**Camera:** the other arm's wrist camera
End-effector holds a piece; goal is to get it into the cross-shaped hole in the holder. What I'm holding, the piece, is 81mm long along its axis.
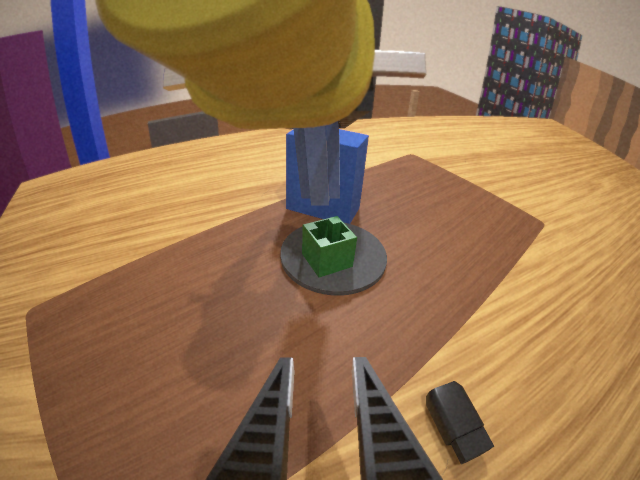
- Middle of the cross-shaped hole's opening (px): (329, 230)
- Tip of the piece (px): (321, 192)
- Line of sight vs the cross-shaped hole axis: 54°
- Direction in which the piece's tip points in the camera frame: [0.05, 0.67, 0.74]
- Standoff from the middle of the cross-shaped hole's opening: 0.0373 m
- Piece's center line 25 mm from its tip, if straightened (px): (322, 165)
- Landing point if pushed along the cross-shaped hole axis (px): (318, 229)
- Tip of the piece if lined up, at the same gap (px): (332, 193)
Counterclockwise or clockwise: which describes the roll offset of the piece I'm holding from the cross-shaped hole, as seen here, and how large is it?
Clockwise, 30°.
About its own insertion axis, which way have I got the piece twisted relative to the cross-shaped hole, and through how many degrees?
Clockwise, through 30 degrees.
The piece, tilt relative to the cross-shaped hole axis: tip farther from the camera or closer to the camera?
Farther
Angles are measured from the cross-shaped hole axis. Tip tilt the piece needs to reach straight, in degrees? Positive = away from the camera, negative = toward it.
-10°
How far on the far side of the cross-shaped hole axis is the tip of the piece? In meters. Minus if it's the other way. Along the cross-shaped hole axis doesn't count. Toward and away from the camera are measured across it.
0.0001
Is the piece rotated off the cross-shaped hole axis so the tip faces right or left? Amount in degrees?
5° right
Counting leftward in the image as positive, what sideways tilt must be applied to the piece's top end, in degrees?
-5°
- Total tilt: 11°
